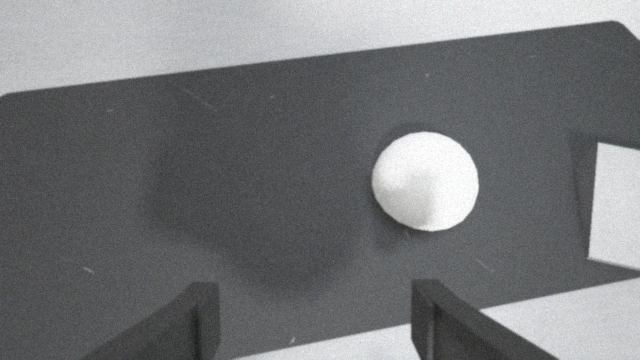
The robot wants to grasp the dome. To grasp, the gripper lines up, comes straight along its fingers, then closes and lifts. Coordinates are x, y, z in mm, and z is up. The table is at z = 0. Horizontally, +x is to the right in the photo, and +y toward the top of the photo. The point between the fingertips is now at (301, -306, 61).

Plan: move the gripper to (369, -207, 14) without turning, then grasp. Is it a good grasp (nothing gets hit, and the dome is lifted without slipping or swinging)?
Yes.

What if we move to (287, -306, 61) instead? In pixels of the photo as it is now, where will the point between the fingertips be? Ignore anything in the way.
(278, 310)
